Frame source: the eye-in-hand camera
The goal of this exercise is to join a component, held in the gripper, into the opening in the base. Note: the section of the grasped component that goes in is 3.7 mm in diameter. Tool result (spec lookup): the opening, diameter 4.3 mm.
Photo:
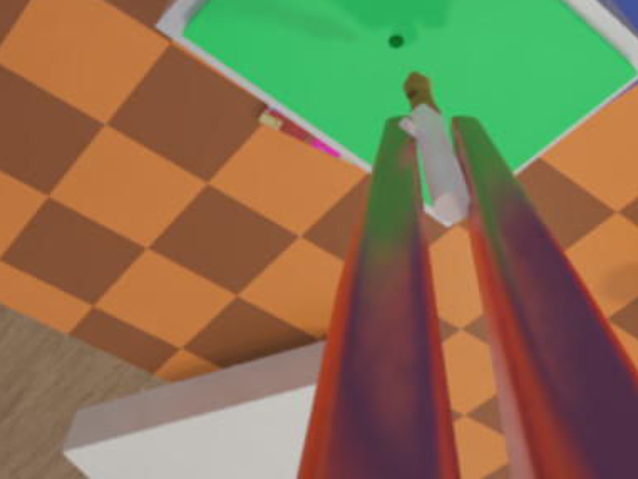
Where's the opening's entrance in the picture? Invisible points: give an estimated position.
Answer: x=396, y=41

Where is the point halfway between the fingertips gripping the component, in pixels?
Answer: x=431, y=125

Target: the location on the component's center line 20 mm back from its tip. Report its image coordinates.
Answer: x=428, y=124

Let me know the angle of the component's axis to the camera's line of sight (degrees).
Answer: 34 degrees

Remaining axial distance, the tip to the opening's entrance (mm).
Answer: 10.7 mm

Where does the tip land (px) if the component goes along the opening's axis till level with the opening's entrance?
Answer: x=410, y=54

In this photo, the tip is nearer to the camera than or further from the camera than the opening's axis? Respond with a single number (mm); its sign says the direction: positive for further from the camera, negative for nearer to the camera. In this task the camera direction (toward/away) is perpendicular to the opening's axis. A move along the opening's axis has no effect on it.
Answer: +4.5

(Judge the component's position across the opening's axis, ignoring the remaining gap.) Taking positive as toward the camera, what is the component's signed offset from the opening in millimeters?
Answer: -4.5 mm

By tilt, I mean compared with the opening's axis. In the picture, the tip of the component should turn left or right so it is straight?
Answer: right
